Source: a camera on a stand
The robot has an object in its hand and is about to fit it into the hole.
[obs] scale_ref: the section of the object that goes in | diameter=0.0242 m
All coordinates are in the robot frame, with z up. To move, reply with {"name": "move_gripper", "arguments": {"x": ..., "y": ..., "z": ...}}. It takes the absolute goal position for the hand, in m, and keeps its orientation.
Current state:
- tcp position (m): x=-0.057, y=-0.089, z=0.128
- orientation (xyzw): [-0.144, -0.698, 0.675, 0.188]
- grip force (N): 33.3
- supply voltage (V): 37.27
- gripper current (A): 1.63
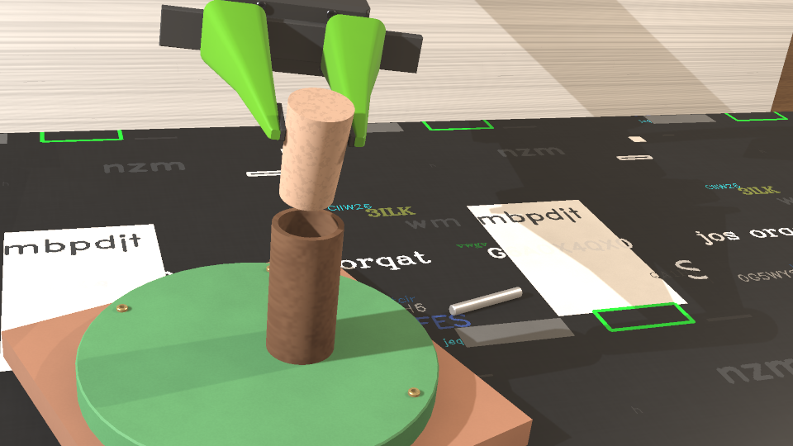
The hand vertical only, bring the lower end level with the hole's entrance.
{"name": "move_gripper", "arguments": {"x": -0.057, "y": -0.089, "z": 0.115}}
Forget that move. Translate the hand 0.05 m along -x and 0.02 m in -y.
{"name": "move_gripper", "arguments": {"x": -0.107, "y": -0.109, "z": 0.128}}
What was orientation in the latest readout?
[-0.144, -0.698, 0.675, 0.188]
